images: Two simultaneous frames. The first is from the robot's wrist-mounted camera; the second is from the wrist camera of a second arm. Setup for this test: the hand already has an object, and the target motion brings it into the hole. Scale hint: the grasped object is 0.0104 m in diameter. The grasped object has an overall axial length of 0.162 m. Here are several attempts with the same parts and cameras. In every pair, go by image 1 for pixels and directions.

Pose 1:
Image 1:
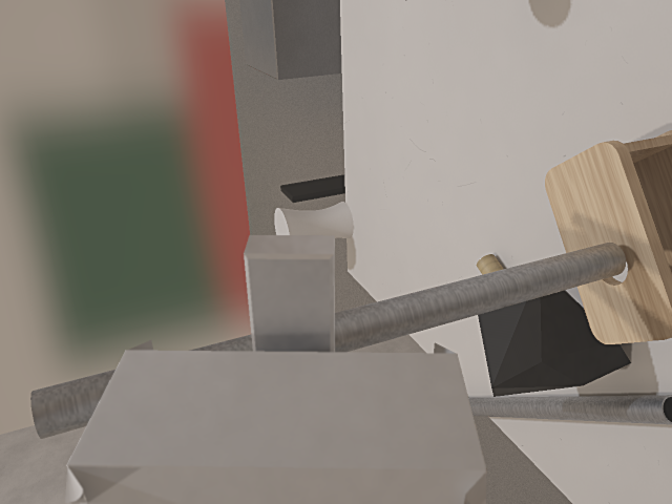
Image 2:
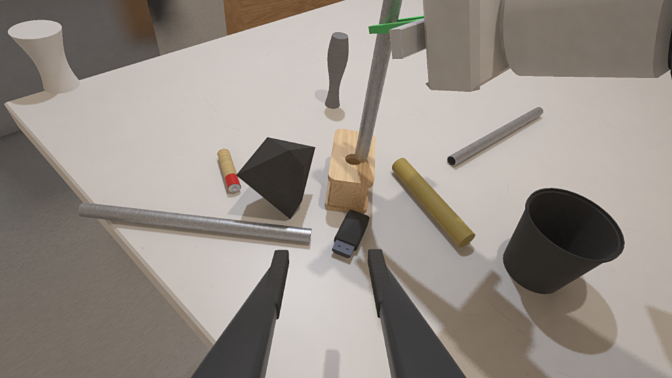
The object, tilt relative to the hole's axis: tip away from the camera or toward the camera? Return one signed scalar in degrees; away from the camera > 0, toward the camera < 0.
0
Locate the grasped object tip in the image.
(612, 258)
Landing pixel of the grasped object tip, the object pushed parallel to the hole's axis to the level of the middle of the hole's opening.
(621, 256)
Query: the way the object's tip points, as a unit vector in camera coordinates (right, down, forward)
[0.92, -0.20, 0.34]
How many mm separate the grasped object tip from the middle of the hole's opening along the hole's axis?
4.0 mm

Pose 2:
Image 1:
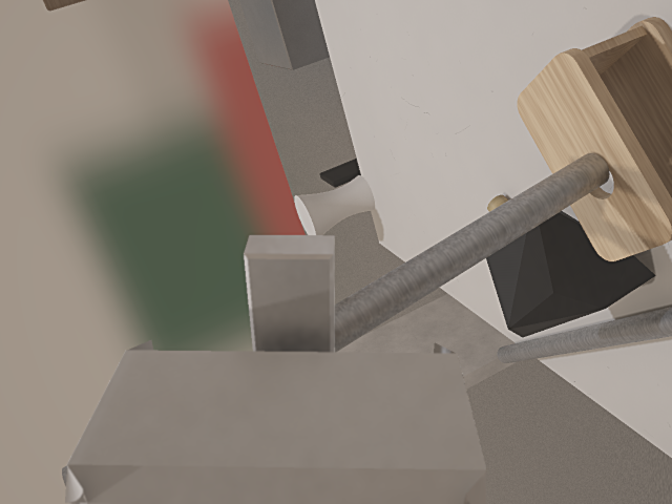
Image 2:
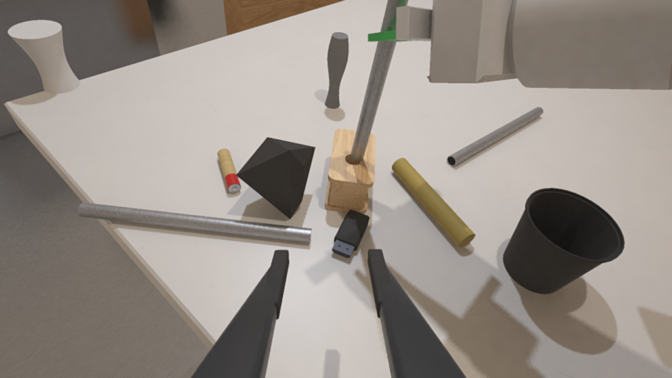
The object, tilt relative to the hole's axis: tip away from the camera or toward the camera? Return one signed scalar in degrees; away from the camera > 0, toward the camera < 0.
3
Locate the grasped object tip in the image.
(594, 169)
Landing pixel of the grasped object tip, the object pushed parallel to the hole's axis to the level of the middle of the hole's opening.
(596, 168)
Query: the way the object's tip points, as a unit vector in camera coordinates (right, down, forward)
[0.83, -0.47, 0.29]
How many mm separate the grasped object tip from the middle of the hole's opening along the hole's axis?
0.7 mm

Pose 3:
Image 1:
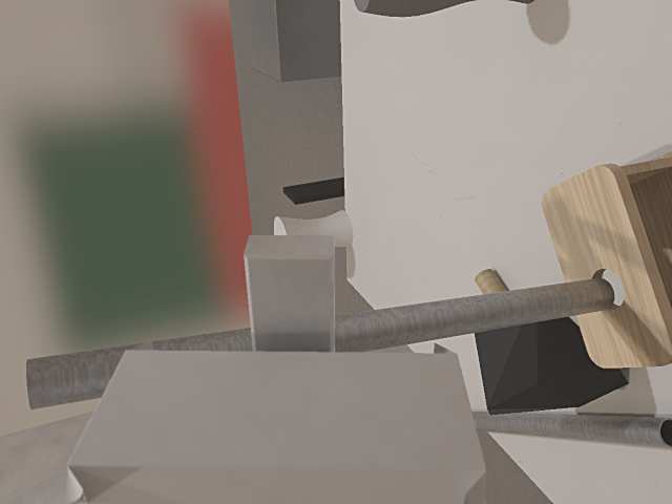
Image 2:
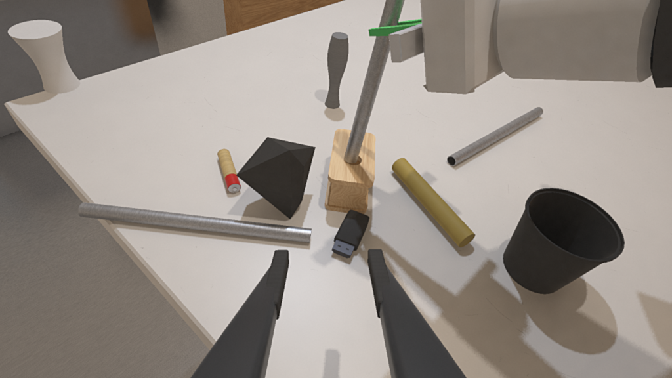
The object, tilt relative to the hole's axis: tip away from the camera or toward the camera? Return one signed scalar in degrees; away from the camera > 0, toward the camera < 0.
5
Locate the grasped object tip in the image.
(601, 294)
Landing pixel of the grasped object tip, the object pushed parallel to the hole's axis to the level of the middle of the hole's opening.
(602, 293)
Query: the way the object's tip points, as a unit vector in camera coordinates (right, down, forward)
[0.91, -0.09, 0.40]
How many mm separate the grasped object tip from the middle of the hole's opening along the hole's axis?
0.8 mm
